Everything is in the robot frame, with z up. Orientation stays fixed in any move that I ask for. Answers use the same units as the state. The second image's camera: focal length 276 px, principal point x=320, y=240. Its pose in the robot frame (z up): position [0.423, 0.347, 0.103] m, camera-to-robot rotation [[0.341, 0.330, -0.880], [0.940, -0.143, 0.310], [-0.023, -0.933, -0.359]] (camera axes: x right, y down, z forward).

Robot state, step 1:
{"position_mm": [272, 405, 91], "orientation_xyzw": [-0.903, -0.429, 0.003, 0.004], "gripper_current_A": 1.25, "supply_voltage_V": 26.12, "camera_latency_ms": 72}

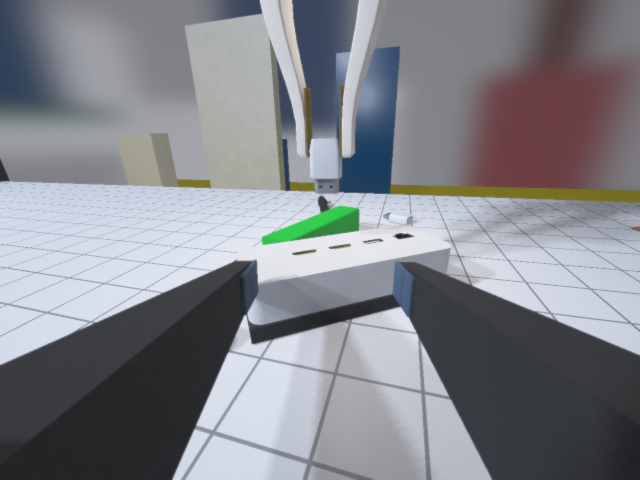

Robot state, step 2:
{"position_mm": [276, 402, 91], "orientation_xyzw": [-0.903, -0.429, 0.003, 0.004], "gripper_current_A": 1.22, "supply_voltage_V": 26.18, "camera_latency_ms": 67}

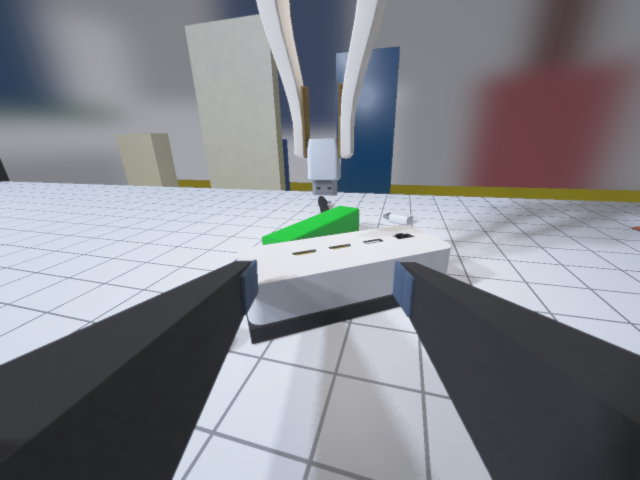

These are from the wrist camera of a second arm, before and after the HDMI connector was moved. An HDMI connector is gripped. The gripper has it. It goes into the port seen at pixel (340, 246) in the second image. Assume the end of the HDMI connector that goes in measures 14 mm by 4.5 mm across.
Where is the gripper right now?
[276, 402, 91]
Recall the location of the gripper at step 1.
[272, 405, 91]
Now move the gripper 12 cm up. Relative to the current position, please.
[0, 0, 120]
